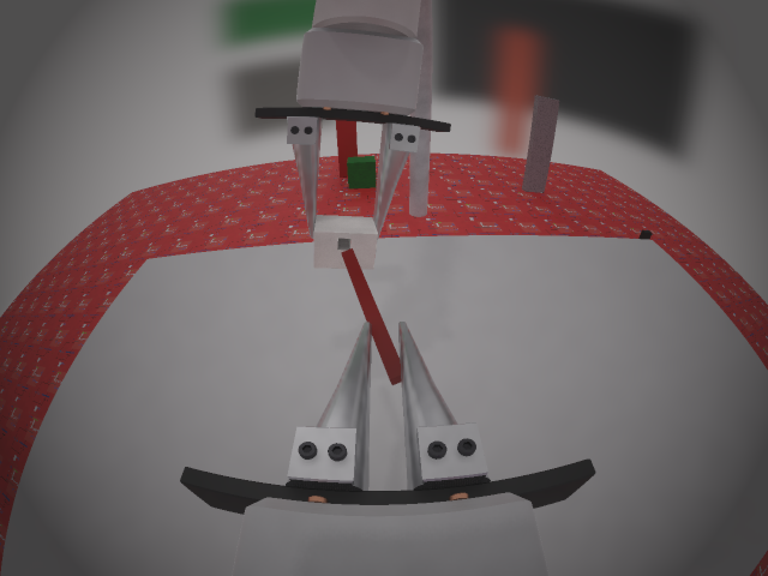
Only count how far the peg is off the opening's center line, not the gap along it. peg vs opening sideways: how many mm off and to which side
2.0 mm, right
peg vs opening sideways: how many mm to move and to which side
2.0 mm, left
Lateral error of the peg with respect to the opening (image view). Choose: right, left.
Right
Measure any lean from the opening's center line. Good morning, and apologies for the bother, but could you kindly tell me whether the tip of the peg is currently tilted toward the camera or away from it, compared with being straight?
Toward
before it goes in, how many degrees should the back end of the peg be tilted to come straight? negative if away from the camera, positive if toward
+14°
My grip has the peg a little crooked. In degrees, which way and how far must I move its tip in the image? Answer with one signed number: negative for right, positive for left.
-10°
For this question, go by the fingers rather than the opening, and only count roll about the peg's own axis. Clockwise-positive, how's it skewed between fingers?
-10°
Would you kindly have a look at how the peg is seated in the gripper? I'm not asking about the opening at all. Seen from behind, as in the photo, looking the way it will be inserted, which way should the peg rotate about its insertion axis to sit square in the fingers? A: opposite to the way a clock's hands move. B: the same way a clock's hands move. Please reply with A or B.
B
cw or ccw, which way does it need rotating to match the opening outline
cw
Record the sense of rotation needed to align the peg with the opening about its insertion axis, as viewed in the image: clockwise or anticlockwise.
clockwise
